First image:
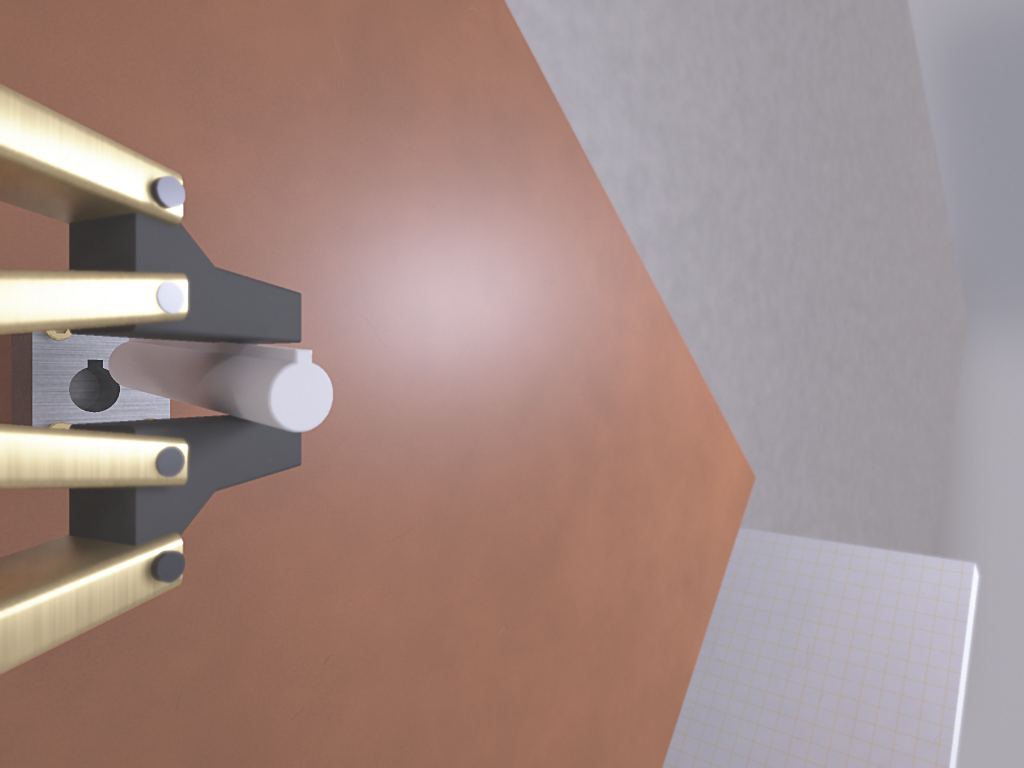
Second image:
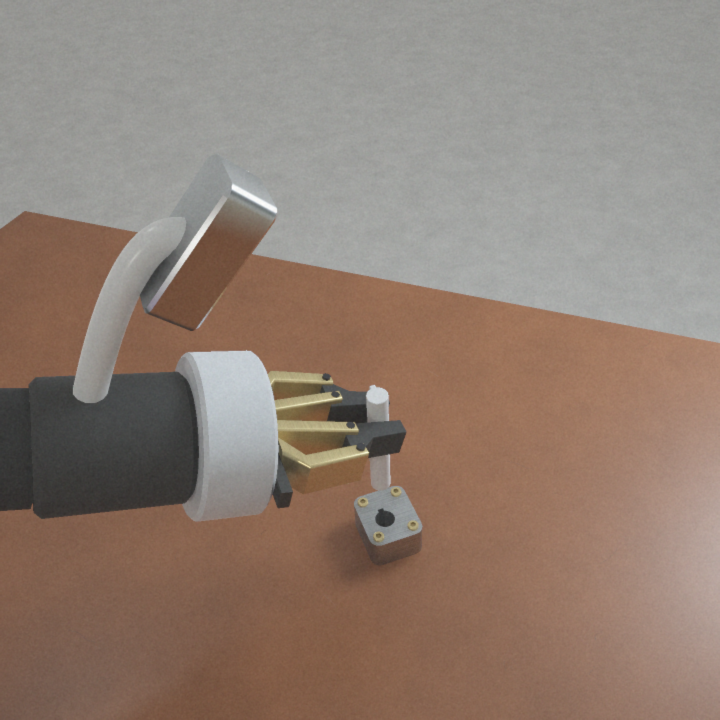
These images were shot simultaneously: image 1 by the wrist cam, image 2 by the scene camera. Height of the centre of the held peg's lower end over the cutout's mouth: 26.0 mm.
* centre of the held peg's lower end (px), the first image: [134, 364]
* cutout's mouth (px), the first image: [95, 389]
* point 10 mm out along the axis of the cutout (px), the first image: [108, 389]
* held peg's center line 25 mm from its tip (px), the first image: [175, 372]
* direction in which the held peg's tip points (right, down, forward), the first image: [-0.72, -0.08, 0.69]
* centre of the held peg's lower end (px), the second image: [380, 482]
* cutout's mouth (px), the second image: [385, 518]
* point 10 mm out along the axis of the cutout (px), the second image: [384, 508]
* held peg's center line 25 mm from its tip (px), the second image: [379, 456]
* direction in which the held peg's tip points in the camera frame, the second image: [0.04, 0.69, 0.72]
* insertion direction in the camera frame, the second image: [0.04, 0.75, 0.66]
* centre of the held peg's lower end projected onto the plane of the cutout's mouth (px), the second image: [381, 510]
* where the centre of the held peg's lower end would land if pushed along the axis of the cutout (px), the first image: [96, 366]

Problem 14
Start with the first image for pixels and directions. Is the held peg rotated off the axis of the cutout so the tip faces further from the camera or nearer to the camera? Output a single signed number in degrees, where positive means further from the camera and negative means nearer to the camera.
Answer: 2

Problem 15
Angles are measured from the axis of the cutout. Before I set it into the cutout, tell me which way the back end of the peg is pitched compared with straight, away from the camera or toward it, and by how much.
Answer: Toward the camera by 2°

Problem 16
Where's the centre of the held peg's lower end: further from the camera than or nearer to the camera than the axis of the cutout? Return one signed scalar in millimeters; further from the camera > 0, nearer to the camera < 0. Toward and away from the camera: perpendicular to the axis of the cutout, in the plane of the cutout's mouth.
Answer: 0.3

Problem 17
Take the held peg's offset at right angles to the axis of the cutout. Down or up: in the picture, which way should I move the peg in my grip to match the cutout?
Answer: down

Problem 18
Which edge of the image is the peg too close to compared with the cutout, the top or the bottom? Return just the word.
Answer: top

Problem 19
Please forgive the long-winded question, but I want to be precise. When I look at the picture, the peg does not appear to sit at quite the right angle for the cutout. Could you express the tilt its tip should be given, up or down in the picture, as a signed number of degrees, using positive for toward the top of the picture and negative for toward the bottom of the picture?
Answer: -5°

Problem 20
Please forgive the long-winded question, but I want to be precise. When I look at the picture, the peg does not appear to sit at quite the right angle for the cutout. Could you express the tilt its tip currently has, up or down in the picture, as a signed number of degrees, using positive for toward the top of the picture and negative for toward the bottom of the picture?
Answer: +5°

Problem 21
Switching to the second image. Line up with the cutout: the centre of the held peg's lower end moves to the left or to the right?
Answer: right

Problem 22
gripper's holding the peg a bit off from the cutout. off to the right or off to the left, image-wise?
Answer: to the left
